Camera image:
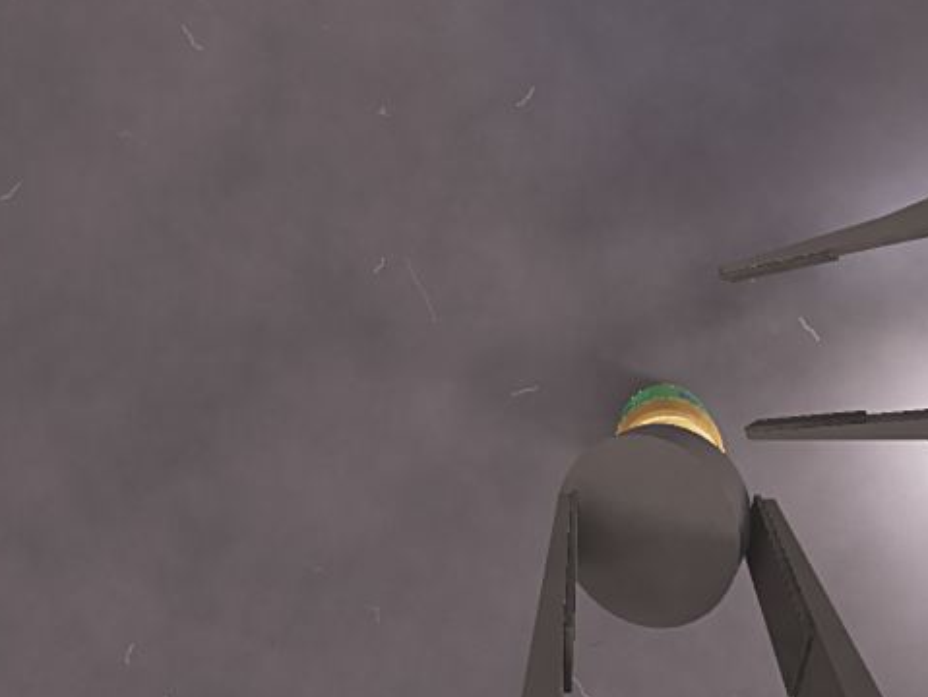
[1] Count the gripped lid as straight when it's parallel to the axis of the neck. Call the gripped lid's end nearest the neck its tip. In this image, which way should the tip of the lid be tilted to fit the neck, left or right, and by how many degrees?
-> Left, 18 degrees

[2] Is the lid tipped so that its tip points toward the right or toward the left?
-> Its tip points toward the right.

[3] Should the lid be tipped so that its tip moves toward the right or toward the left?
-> Its tip should move toward the left.

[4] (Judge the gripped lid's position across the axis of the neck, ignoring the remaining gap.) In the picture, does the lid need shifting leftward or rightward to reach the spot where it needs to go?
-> It needs shifting rightward.

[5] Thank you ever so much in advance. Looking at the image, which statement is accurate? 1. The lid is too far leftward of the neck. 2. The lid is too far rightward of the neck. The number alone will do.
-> 1

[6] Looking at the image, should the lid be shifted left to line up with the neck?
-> No

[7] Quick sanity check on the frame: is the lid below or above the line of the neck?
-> Above
